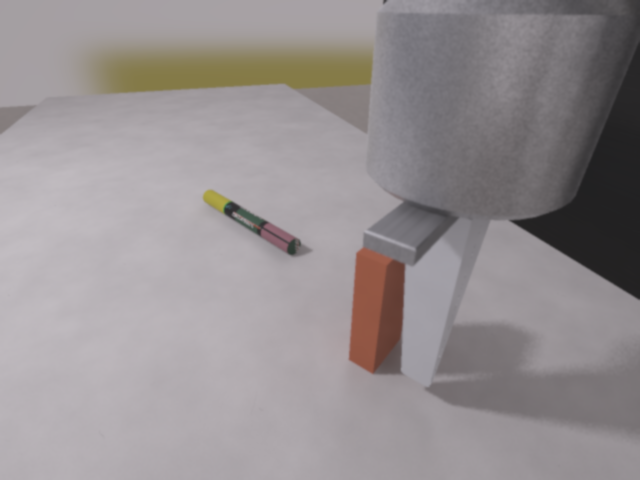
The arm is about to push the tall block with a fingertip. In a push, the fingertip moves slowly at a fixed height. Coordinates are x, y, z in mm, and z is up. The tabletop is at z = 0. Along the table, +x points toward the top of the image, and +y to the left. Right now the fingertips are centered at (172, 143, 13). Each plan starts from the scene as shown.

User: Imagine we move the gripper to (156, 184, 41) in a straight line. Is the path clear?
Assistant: Yes

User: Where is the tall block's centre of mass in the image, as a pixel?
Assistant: (381, 301)

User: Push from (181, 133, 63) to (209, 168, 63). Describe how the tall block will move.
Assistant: It starts to tip over.

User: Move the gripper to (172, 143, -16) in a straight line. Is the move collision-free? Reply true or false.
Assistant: false
